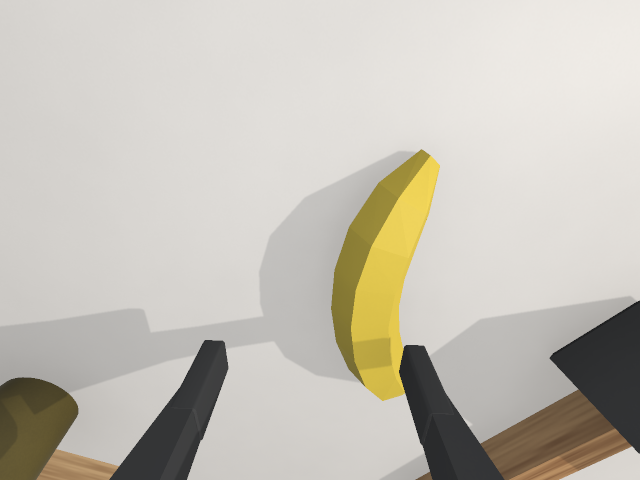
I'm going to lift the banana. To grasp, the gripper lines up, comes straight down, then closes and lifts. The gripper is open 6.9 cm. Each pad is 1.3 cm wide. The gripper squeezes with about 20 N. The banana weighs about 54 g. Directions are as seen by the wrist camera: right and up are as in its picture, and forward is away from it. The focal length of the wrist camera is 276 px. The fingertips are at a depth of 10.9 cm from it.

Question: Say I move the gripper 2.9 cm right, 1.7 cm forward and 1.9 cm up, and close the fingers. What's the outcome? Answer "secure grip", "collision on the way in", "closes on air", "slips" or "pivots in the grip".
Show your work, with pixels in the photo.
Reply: Open fingertips: [303, 297] and [453, 301]
Their height above the table: 0.7 cm
Way in: clear.
The fingers overlap it by 1.9 cm from their tips.
Width at the pads: 3.1 cm
Once gripped, the pads press on it about 5° from head-on.
Weight: about 54 g
Center of mass: [377, 305], 0.6 cm horizontally from the middle of where it's gripped
The pads can hold that.
Answer: secure grip

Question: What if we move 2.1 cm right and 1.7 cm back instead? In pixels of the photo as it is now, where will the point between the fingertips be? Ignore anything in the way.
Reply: [377, 378]

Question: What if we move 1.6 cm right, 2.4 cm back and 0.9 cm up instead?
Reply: [363, 360]
